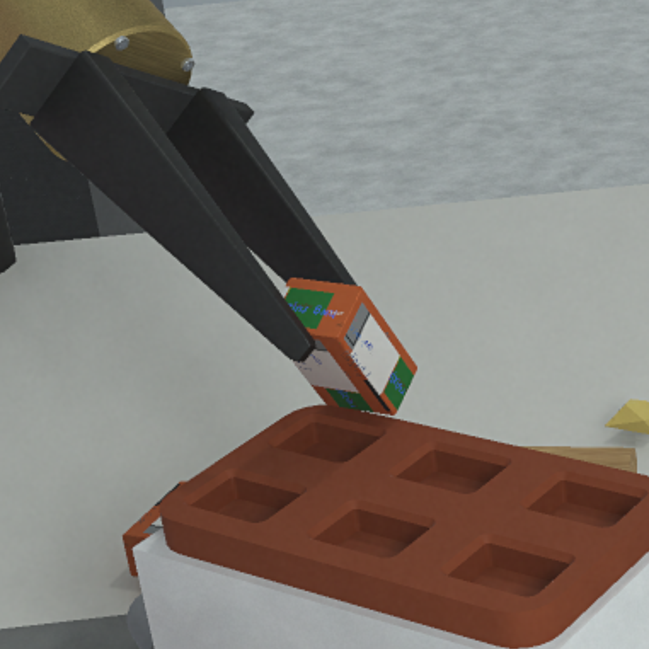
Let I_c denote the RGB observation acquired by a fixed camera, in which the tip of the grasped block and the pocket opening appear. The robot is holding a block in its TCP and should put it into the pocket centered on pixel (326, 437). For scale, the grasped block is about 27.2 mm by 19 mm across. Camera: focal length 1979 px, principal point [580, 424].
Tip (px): [371, 385]
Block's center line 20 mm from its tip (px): [345, 350]
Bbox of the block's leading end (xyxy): [324, 356, 419, 416]
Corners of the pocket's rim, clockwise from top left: [271, 443], [312, 415], [381, 432], [342, 460]
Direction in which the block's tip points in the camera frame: [0.33, 0.54, 0.78]
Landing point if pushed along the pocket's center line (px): [374, 404]
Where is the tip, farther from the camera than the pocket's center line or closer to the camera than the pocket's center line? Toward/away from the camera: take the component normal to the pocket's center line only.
Farther
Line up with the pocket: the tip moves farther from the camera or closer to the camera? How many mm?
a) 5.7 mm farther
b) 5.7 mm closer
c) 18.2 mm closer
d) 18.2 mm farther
c
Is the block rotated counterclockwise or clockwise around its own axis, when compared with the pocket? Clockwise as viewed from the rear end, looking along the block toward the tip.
Counterclockwise
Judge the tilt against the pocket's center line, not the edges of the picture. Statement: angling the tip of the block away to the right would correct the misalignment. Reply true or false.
false
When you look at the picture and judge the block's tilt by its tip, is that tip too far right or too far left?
The tip is too far right.
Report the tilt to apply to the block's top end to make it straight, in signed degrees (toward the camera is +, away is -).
-25°
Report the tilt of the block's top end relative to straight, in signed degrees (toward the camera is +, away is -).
+25°
